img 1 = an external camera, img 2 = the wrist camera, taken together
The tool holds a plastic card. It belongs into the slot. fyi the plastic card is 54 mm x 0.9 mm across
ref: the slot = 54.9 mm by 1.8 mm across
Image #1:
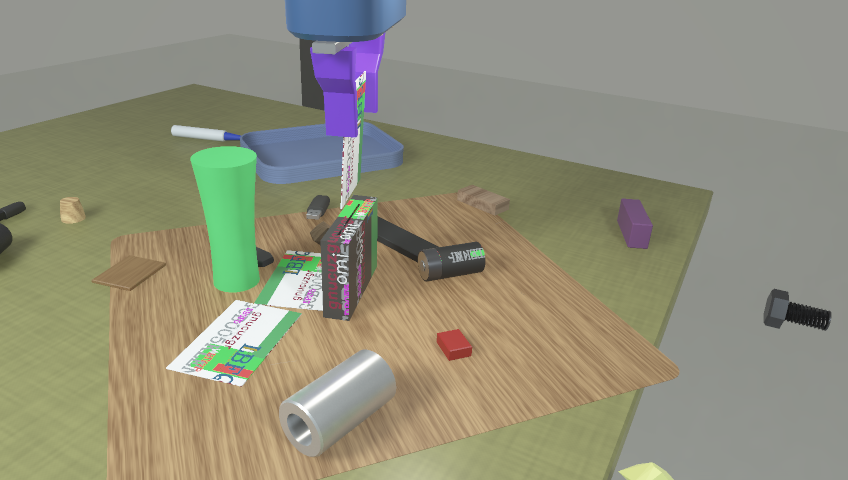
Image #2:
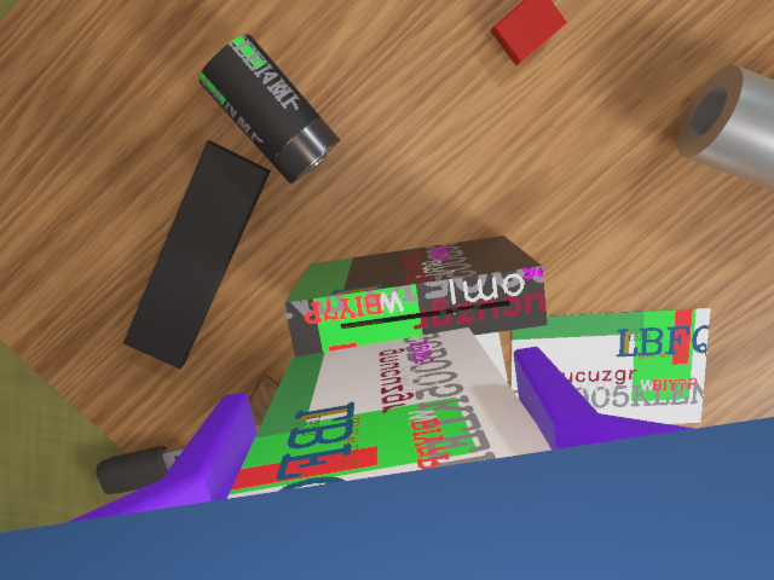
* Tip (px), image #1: (350, 193)
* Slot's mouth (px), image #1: (349, 218)
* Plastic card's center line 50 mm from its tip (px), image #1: (353, 130)
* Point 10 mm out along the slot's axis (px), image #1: (349, 206)
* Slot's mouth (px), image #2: (424, 314)
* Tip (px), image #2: (380, 343)
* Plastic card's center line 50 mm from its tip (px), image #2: (384, 404)
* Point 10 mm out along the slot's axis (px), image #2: (426, 323)
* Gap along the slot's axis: 14 mm
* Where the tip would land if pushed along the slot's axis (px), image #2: (380, 329)
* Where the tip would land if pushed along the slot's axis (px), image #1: (351, 210)

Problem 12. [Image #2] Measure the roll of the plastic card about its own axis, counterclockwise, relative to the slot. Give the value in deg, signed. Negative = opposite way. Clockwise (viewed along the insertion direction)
+1

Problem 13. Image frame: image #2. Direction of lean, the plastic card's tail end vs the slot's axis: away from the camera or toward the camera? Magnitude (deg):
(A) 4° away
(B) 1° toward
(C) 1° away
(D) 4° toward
D

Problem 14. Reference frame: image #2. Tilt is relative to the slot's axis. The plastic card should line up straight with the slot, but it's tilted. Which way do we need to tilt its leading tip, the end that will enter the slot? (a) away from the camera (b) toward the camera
b

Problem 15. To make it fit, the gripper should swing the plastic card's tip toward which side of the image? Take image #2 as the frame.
Right

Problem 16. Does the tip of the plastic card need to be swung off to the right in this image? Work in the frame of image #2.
Yes.

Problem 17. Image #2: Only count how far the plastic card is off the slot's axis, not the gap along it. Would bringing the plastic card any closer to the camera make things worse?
No
